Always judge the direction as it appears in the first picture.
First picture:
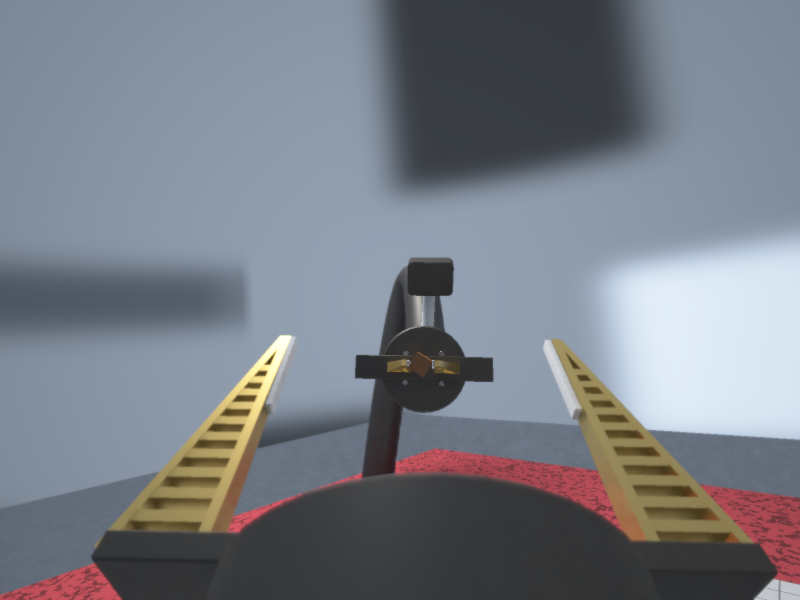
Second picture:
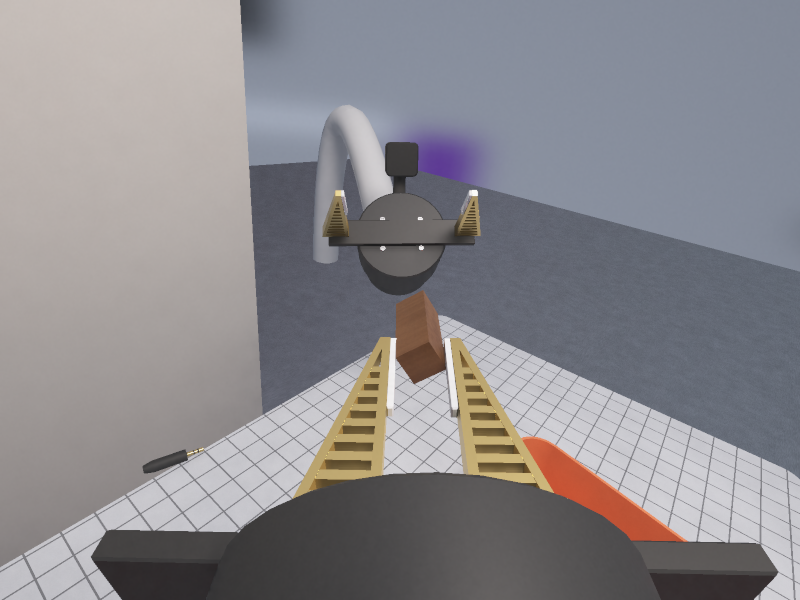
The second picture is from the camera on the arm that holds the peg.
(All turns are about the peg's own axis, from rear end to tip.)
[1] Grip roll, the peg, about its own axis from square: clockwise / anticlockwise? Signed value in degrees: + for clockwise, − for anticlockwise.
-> 30
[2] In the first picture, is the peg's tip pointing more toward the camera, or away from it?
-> Toward
